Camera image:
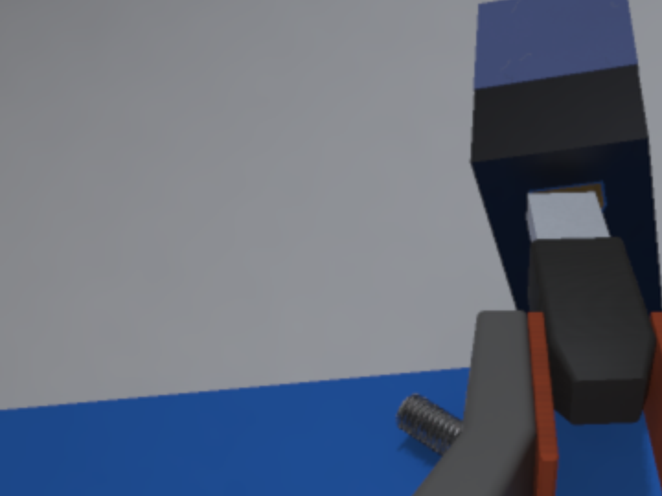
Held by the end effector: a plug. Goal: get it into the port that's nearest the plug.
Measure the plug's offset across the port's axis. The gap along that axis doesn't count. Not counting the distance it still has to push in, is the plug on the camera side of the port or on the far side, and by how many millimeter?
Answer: On the camera side, 4 mm.

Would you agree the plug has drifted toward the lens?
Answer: Yes

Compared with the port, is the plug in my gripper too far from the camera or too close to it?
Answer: It's too close to the camera.

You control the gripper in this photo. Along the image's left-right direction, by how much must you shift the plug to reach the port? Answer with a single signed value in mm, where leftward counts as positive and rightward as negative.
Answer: -2 mm

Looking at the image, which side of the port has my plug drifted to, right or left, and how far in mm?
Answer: Left, 2 mm

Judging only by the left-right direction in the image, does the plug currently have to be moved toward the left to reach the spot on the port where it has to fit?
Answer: No

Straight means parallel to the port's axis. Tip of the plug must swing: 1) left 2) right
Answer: 2

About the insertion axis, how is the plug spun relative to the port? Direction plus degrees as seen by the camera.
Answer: CW 12.7°

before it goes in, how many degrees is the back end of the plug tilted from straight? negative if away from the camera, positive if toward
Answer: +14.0°

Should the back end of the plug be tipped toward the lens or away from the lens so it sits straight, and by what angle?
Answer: Away from the lens, 14.0°
